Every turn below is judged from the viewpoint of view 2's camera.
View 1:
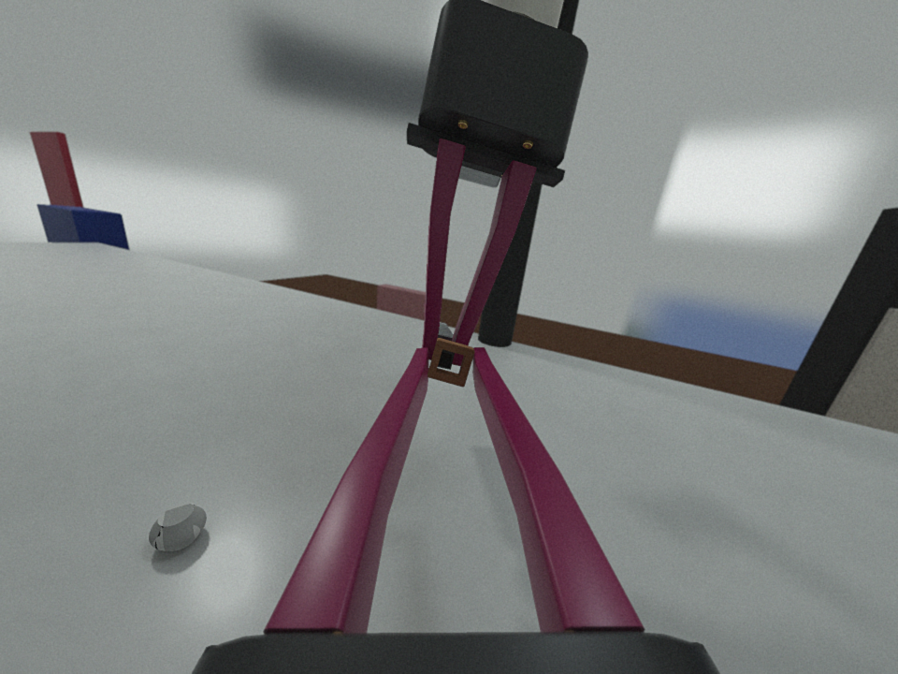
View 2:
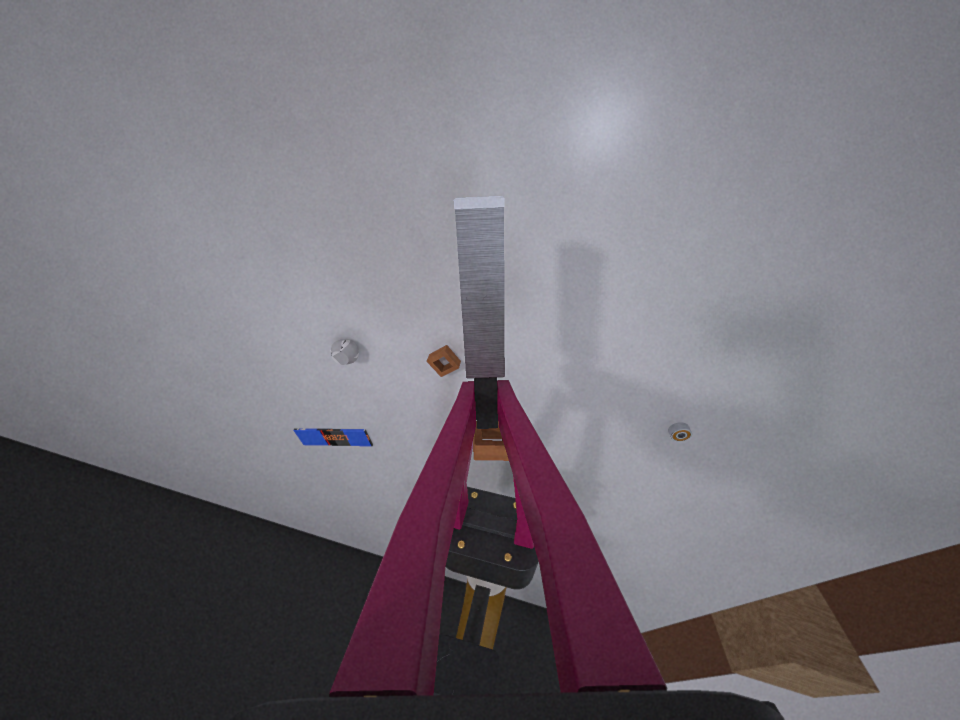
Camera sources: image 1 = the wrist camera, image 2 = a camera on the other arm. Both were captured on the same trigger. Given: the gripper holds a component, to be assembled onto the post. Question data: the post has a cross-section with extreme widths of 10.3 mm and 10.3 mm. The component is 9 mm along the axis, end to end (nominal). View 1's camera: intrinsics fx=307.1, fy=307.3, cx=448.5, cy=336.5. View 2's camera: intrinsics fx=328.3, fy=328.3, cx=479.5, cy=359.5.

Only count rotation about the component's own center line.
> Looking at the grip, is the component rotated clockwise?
no
